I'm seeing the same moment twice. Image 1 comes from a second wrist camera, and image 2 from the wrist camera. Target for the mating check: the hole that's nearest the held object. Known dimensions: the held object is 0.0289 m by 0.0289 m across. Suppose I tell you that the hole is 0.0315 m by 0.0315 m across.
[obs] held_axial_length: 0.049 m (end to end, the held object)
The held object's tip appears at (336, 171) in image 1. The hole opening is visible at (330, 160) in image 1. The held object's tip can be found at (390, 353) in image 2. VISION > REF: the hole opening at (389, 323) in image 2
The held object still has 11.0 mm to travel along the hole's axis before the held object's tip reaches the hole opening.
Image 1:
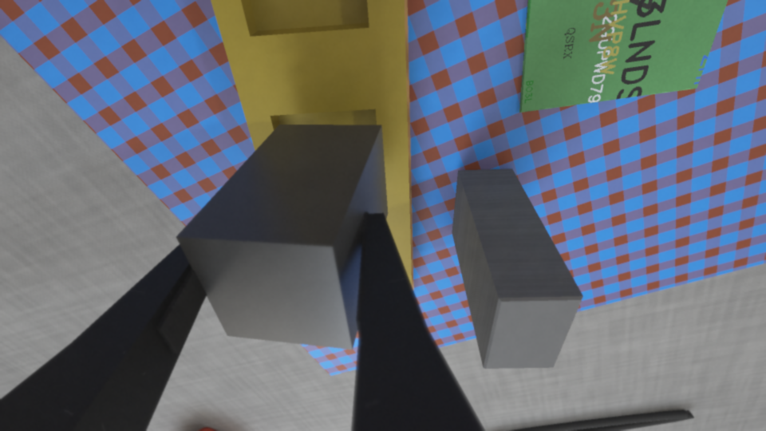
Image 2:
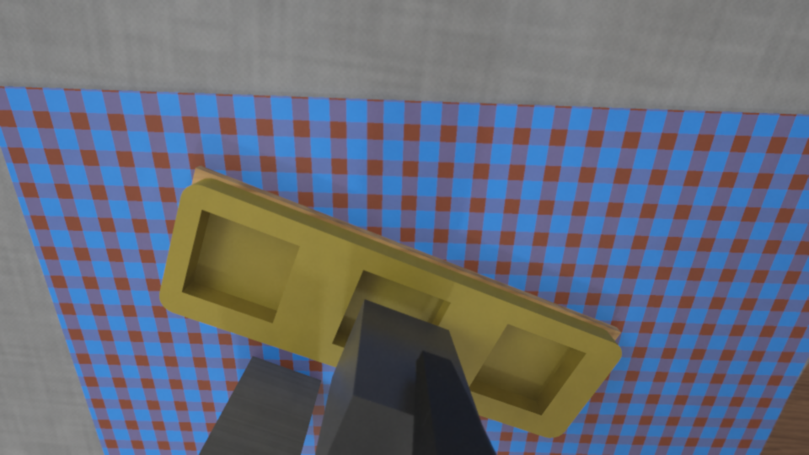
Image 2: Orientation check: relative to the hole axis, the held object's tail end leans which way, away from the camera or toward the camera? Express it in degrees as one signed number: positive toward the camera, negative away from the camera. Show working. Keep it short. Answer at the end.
If it were straight, the held object would be seen about 38° from end-on
It's seen about 29° from end-on
Its tail end leans 38 - 29 = 9° toward the camera, so its tip points away from the camera
Final answer: 9
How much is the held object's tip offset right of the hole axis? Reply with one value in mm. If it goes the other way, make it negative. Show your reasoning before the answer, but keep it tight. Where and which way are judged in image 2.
Tip at (390, 353), hole at (389, 323)
Gap along the axis ≈ 11.0 mm
Pushed straight in, it lands at (391, 333)
Its miss has a component of 1.9 px right
Scale that way ≈ 2.89 px/mm
Offset = 1.9 / 2.89 = 0.7 mm
Final answer: 0.7
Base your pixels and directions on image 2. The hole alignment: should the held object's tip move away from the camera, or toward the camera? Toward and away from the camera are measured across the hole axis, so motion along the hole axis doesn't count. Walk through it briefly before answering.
Image 2: tip at (390, 353), hole at (389, 323)
Image 1: tip at (336, 171), hole at (330, 160)
Let g be the gap along the axis, d the offset away from image 2's camera, and s the offset to the right in image 2
s ≈ 0.7 mm
In image 2 it looks 9.4 mm out along the axis: 0.56 g + 0.83 d = 9.4
In image 1 it looks 2.7 mm out along the axis: 0.48 g - 0.56 d - 0.68 s = 2.7
Solving: g = 11.1 mm, d = 3.8 mm
Final answer: Toward
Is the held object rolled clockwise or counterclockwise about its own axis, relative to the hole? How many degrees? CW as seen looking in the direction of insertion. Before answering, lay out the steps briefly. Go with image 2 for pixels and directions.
Across its tip, its midline runs from (348, 338) to (431, 368)
Matched to the hole, that would run from (348, 338) to (431, 368)
So it's rolled about 0°
Final answer: 0 degrees
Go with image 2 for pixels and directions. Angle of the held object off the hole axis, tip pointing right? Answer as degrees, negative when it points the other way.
-3
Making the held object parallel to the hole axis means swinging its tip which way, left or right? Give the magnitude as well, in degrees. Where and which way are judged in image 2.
Right, 3 degrees
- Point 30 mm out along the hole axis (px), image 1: (317, 214)
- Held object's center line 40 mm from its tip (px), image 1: (288, 266)
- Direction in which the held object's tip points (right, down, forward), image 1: [0.17, -0.61, 0.77]
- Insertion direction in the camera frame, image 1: [0.01, -0.60, 0.80]
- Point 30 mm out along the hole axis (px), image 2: (385, 386)
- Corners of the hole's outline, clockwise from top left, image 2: (363, 269), (450, 302), (413, 371), (331, 343)
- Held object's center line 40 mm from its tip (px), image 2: (393, 444)
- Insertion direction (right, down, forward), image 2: [0.01, -0.37, 0.93]
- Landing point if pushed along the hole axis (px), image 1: (340, 154)
